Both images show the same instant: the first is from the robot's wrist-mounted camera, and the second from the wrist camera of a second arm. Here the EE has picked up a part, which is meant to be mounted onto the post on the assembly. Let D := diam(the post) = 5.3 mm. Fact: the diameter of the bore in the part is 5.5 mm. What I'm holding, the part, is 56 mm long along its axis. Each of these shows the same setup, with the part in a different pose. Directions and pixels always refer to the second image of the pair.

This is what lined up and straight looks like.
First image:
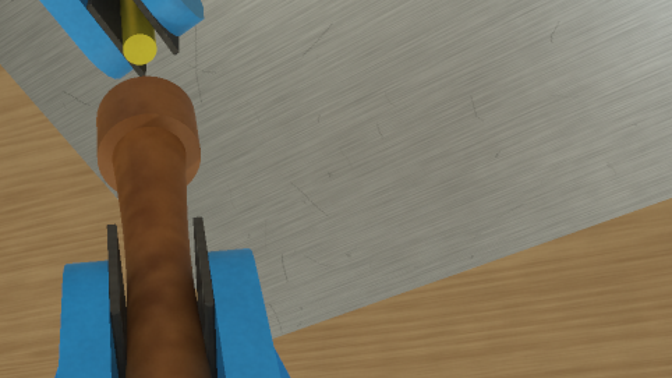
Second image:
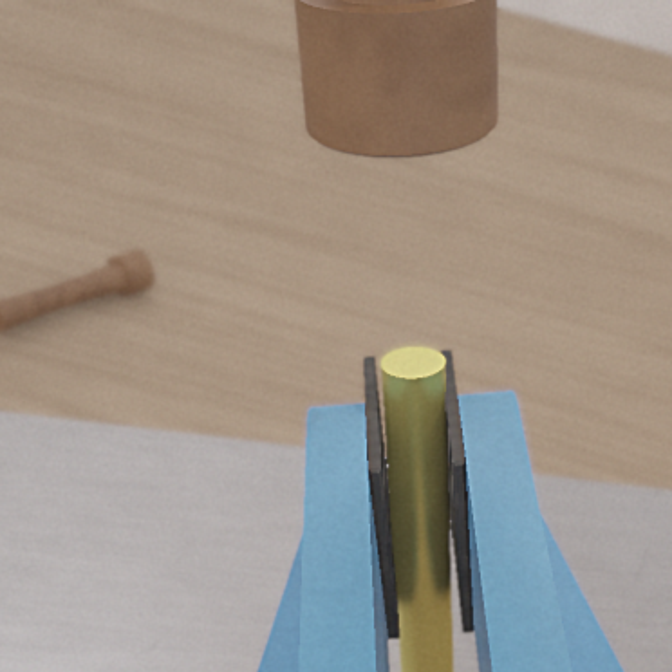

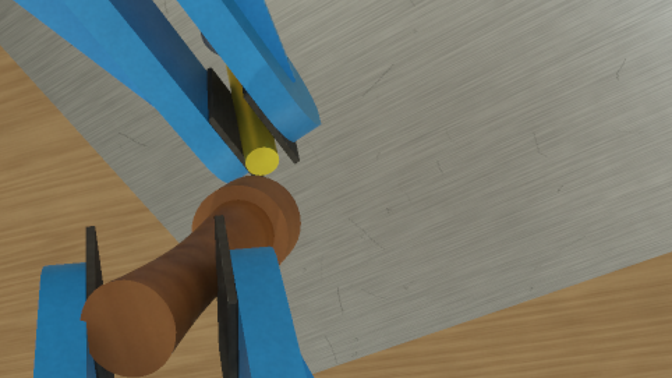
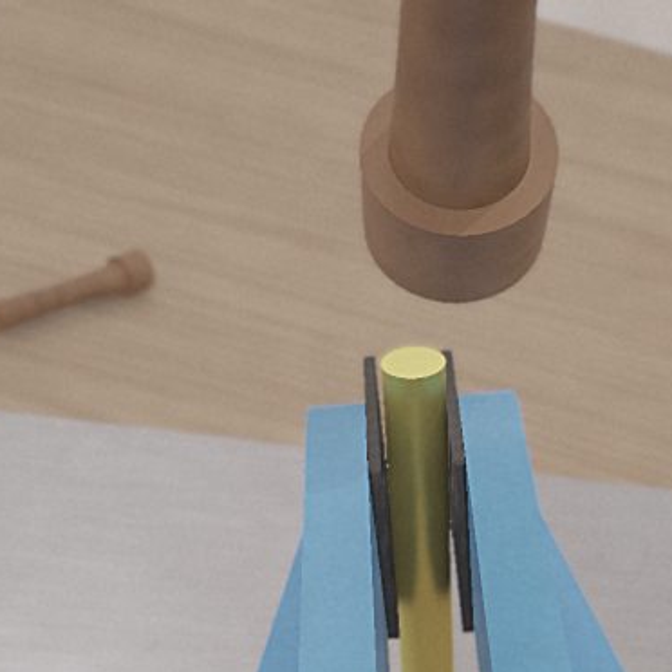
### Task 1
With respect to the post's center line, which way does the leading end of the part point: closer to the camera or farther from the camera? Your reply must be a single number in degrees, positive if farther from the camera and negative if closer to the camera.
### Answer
+34

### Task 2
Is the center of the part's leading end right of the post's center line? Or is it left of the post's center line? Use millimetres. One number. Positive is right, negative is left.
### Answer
+3.6

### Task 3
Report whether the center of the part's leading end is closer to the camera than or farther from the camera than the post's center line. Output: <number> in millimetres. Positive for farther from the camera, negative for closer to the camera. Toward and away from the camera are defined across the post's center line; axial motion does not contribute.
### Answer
+0.9

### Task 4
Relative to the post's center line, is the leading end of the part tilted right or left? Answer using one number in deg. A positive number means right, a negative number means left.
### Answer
-2

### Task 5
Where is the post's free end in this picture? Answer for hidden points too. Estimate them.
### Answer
[413, 362]

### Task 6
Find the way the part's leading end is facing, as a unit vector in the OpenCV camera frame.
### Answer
[-0.02, 0.35, 0.94]
